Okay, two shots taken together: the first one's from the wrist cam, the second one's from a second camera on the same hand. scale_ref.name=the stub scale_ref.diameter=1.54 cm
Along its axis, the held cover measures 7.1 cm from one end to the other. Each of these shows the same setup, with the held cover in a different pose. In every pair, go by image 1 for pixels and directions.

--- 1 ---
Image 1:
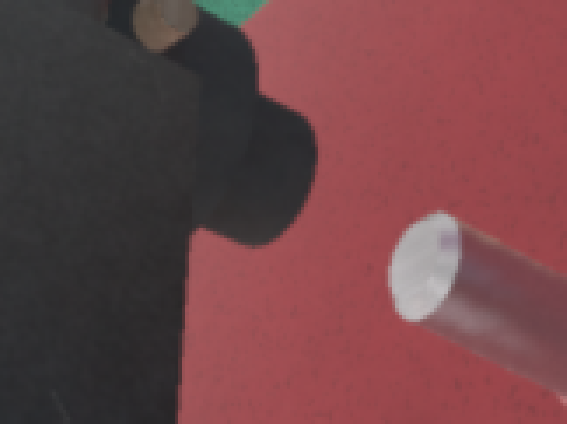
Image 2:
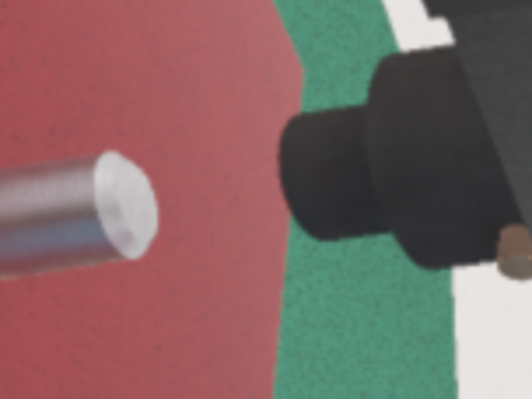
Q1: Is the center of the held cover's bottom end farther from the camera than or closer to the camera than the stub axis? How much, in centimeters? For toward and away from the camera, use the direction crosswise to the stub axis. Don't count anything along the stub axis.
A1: 0.41 cm farther

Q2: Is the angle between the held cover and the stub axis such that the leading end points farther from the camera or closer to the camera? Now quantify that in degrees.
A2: 13° farther
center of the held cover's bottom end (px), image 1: (271, 177)
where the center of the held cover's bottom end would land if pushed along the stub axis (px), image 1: (403, 245)
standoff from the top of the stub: 2.32 cm

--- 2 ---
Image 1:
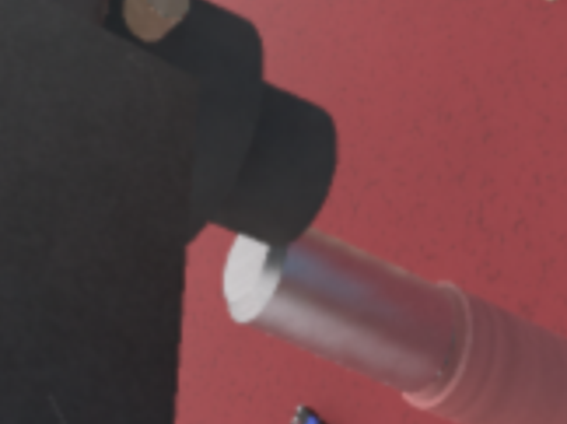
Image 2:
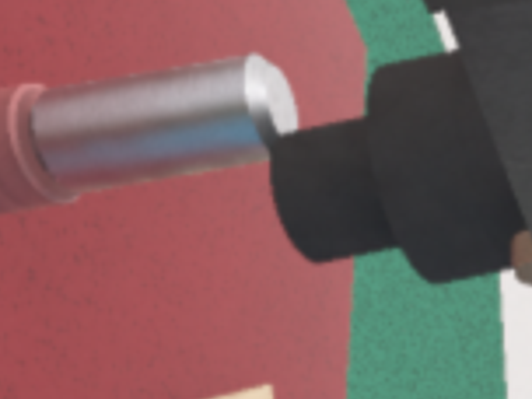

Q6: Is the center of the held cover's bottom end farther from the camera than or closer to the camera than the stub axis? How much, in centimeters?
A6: 0.67 cm closer

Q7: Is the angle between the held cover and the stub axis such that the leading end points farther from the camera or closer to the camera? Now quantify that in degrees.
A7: 4° farther
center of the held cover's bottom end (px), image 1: (295, 174)
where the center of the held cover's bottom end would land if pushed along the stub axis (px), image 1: (301, 177)
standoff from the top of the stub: 0.10 cm

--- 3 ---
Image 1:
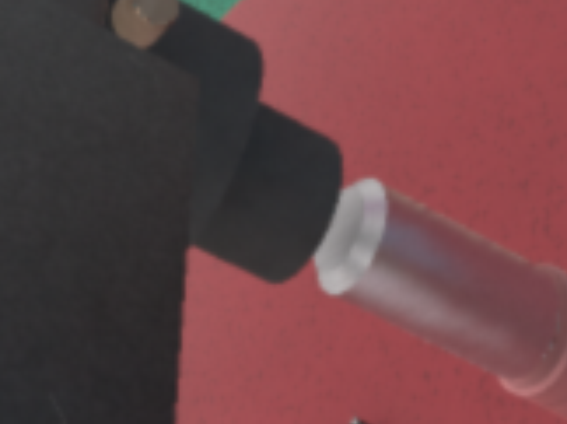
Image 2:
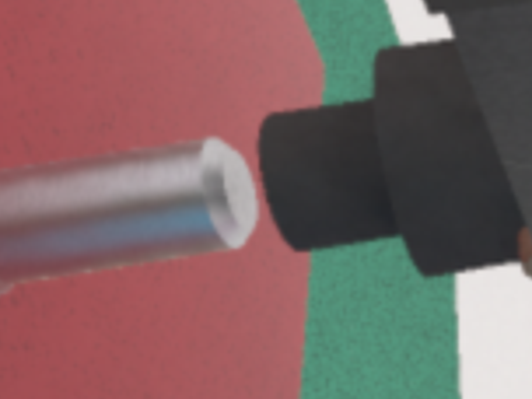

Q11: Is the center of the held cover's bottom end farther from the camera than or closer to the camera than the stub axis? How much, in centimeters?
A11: 0.00 cm

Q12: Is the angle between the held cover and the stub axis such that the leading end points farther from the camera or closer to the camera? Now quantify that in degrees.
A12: 0°
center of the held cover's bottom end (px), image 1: (301, 209)
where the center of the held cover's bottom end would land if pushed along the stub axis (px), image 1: (338, 228)
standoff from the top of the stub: 0.59 cm
